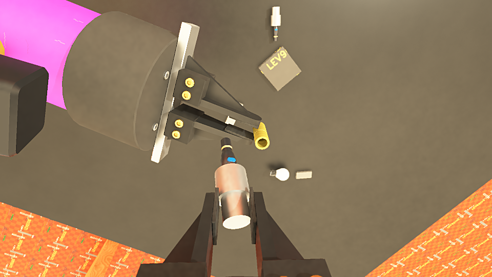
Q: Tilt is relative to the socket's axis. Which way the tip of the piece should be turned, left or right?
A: It should be turned to the right.
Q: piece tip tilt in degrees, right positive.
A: -5
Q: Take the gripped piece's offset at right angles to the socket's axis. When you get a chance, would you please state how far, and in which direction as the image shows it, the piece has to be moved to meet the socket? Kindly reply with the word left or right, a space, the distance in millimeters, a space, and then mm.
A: right 20 mm
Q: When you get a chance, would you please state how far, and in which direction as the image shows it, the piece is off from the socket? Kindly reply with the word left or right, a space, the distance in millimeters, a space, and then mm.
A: left 20 mm
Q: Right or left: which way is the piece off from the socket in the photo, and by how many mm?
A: Left, 20 mm
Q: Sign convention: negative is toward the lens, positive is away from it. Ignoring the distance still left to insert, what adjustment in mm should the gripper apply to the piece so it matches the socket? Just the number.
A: 10
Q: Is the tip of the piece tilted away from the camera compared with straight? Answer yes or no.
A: no
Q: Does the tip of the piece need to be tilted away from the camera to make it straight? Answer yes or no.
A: yes
